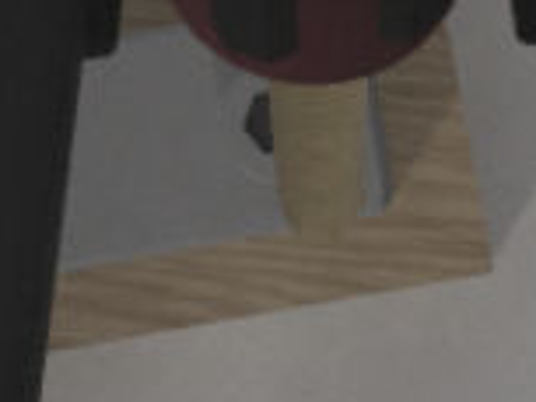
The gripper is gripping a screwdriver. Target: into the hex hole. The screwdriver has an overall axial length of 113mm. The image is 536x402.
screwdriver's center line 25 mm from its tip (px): x=319, y=130
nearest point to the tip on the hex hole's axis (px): x=230, y=133

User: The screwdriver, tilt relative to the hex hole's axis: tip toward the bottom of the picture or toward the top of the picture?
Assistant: down

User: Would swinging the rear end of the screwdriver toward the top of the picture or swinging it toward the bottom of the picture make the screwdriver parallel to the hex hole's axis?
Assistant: down

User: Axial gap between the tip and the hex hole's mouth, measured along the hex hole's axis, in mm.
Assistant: Can't tell exactly when looking along the axis: probably 42 to 71 mm. A side view would help.

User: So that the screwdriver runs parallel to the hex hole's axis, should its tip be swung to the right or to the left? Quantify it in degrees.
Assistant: 3° right
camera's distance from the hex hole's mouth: 27.8 cm

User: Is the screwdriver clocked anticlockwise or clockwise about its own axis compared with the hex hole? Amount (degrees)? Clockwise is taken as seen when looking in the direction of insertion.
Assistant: 8° clockwise

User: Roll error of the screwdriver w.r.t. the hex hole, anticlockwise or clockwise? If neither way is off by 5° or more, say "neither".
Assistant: clockwise
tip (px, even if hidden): x=321, y=207
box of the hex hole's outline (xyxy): [243, 88, 309, 154]

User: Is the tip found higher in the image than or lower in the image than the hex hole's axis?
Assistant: lower
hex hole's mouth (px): x=276, y=121
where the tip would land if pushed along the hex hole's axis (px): x=348, y=179
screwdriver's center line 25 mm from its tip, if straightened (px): x=304, y=224
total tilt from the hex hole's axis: 21°
